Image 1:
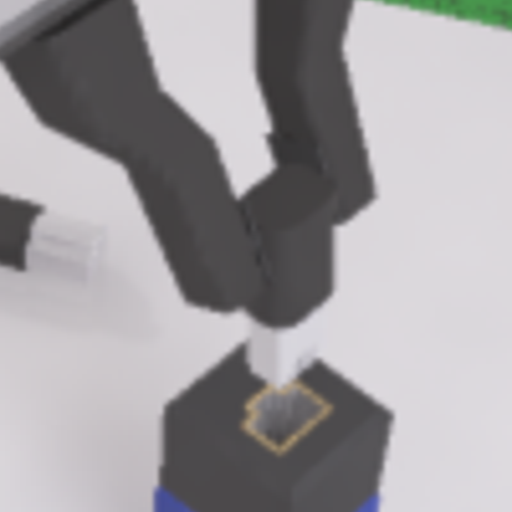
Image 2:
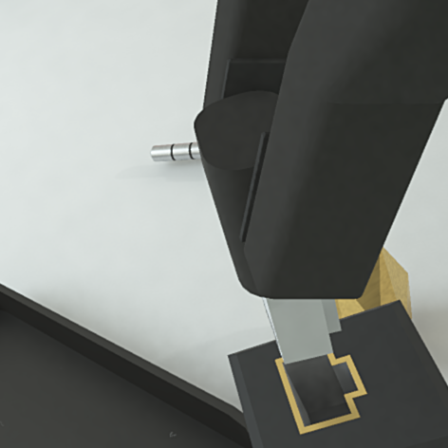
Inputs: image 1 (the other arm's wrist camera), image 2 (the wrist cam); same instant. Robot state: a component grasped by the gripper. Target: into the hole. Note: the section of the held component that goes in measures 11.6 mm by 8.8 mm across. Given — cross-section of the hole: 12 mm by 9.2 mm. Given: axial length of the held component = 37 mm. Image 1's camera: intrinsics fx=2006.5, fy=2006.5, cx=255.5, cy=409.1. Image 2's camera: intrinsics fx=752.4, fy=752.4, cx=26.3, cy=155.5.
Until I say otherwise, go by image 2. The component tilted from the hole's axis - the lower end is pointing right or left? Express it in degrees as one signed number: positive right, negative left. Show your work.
Lower end at x=296, y=327
30 mm back along its center line: x=255, y=170
If it were straight, that would be at x=228, y=180
The difference has a component of 28.7 px right
At about 8.36 px/mm, that's 28.7 / 8.36 = 3.4 mm
Its upper end leans asin(3.4 / 30) = 7° that way, so its lower end points left
Final answer: -7

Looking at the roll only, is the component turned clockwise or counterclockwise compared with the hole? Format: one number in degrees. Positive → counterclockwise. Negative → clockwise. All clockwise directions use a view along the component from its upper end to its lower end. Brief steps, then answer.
Across its lower end, its midline runs from x=266, y=335 to x=327, y=320
Matched to the hole, that would run from x=266, y=335 to x=327, y=320
So it's rolled about 0°
Final answer: 0
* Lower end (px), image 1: x=288, y=360
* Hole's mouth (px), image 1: x=286, y=416
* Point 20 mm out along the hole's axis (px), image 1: x=296, y=343
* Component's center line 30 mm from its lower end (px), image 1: x=286, y=228
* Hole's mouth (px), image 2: x=315, y=386
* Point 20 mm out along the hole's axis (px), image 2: x=276, y=306
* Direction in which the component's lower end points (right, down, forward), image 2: [0.36, 0.77, 0.53]
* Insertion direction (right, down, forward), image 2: [0.46, 0.73, 0.51]
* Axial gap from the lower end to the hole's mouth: 14.3 mm
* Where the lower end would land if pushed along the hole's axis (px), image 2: x=322, y=384
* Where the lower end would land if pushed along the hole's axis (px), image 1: x=281, y=412

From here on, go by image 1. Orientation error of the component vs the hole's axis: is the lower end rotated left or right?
Right

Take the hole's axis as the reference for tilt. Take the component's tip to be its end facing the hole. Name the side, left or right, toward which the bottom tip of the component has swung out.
right
